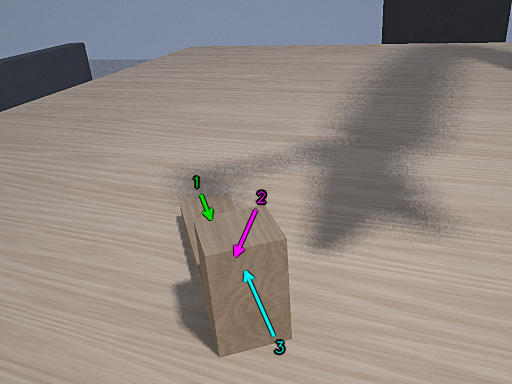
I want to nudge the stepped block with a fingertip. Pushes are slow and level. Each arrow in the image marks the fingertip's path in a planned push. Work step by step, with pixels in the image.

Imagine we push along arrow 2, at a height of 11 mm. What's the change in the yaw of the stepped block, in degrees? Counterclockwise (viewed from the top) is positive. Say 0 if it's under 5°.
Center of mass: [230, 260]
Path: [255, 210] to [235, 255]
Looking along the push, its line passes 1 mm right of the center of mass.
The fingertip meets that side 62° from head-on, so it slides along it, and the force ends up right of the center of mass.
That turns it counterclockwise.
Answer: 15
